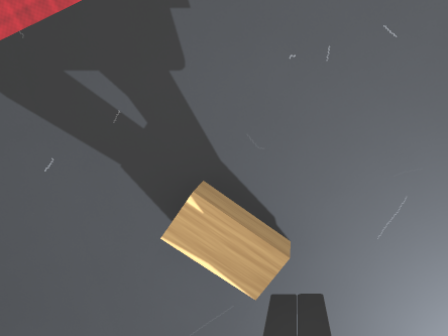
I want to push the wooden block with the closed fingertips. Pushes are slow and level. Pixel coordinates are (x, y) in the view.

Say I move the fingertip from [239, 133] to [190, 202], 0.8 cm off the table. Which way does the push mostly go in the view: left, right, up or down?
down

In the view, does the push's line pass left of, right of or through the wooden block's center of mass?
Left of it

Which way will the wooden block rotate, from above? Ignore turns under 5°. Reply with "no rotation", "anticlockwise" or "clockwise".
anticlockwise
